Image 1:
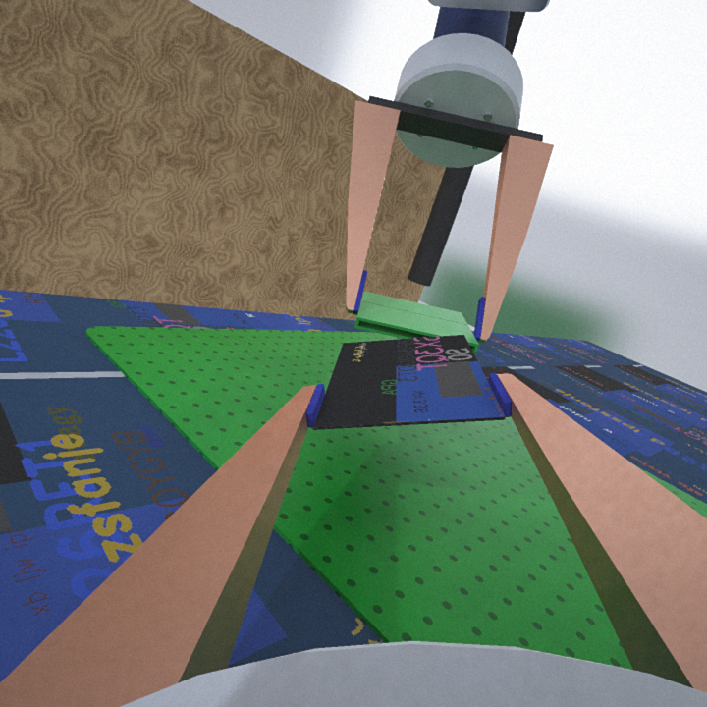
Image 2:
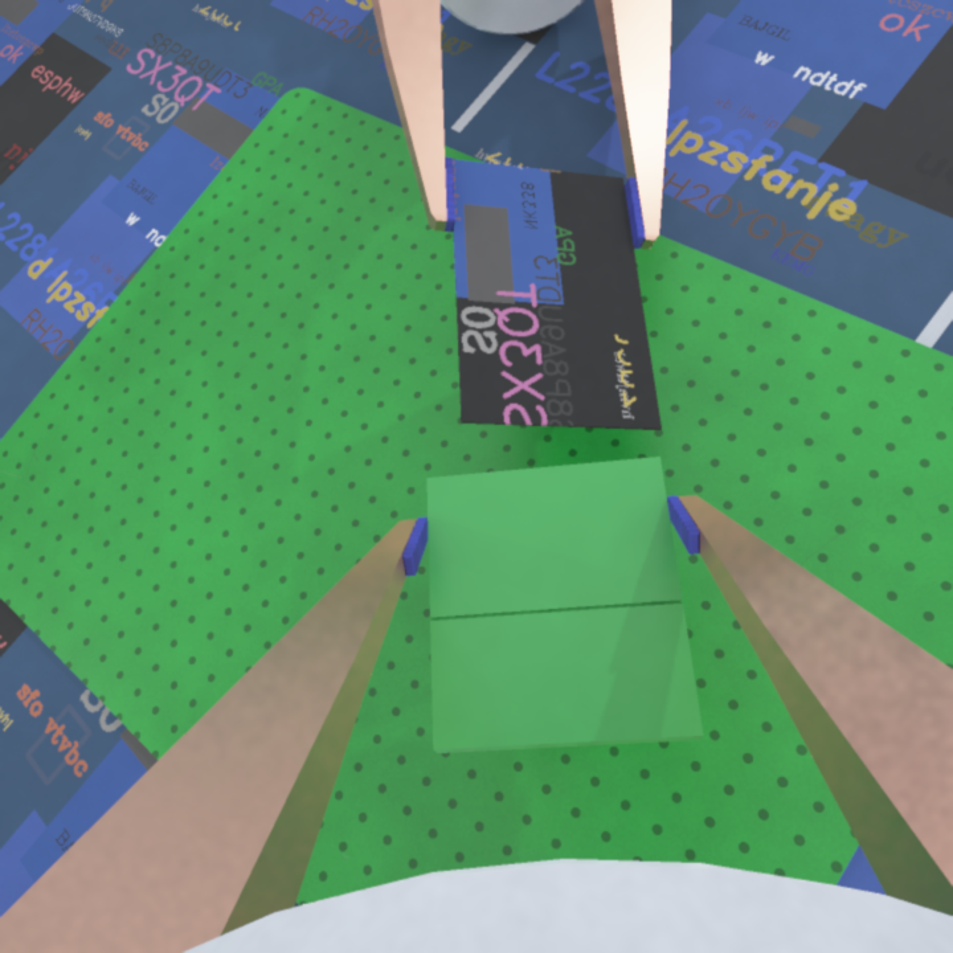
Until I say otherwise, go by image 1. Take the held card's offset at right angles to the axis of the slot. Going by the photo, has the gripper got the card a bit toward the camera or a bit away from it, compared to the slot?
A bit toward the camera, 2.5 mm.

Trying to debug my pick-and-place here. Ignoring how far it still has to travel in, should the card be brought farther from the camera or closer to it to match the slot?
Farther

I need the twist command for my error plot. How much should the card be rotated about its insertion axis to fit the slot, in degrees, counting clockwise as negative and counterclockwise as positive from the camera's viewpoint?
-17.3°

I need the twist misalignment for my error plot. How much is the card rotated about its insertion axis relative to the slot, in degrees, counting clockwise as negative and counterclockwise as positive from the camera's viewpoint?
17.3°

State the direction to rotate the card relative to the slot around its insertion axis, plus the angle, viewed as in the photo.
clockwise, 17.3°

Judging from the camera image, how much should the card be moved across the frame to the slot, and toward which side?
6.3 mm toward the right

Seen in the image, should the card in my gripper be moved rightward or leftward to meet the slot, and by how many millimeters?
Rightward, 6.3 mm
